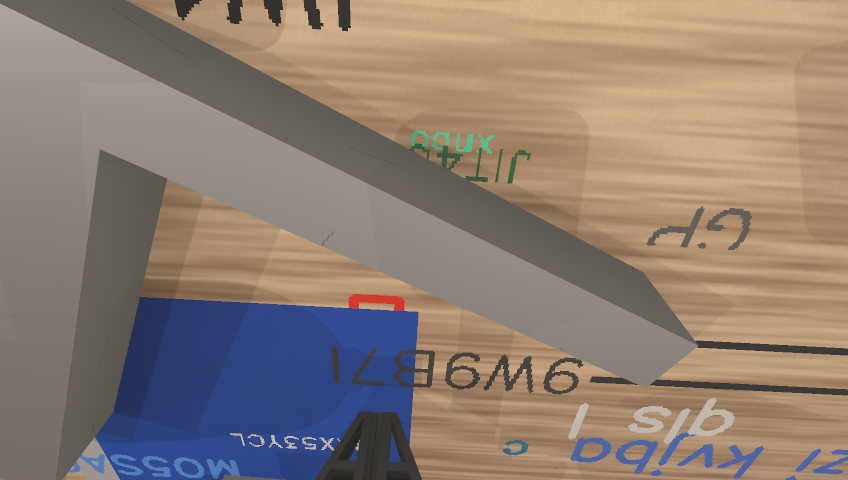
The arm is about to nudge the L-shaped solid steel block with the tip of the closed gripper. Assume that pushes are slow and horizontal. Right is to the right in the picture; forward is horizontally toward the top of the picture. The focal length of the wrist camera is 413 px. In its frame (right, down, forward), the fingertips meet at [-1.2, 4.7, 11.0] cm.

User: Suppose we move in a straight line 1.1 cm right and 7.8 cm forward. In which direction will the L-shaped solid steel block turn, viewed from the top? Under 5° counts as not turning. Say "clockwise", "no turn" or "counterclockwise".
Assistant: counterclockwise

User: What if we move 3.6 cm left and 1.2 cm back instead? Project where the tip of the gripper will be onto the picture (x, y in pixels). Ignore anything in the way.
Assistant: [254, 443]

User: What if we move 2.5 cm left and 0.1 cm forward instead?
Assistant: [283, 413]
